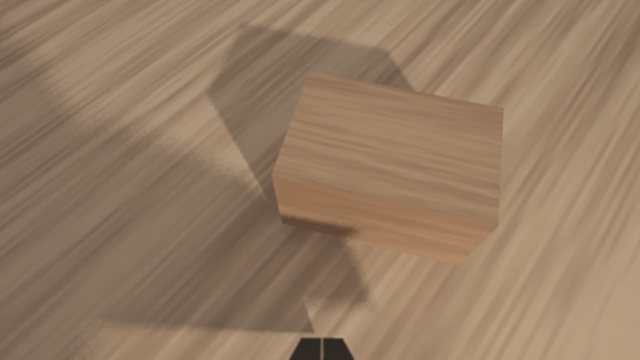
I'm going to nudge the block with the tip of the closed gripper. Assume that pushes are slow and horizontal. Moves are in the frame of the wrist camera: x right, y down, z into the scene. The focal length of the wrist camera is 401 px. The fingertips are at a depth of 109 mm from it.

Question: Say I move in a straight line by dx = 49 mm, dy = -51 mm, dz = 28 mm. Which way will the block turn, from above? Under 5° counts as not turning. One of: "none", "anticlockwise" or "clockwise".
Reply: anticlockwise
